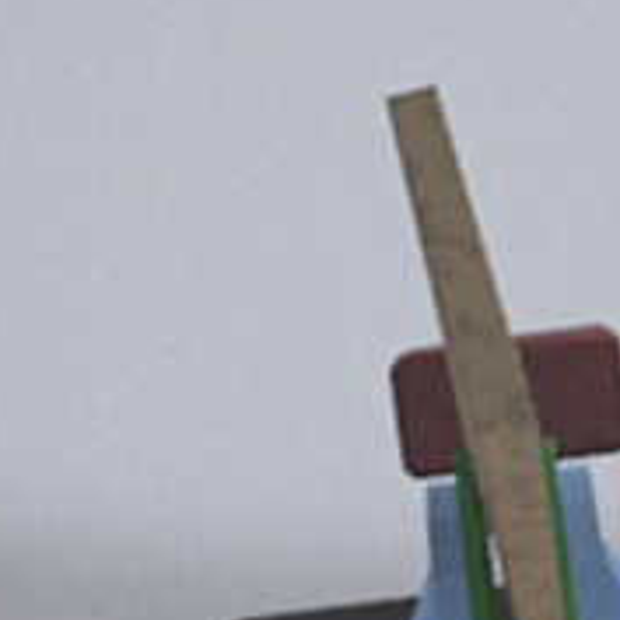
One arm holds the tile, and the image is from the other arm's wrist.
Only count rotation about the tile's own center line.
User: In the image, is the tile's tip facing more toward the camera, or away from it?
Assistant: toward

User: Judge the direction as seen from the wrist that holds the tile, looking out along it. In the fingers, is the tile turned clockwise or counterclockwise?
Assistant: clockwise

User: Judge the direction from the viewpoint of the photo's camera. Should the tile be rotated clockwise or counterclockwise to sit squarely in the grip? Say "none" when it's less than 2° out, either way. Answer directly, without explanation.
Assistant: clockwise
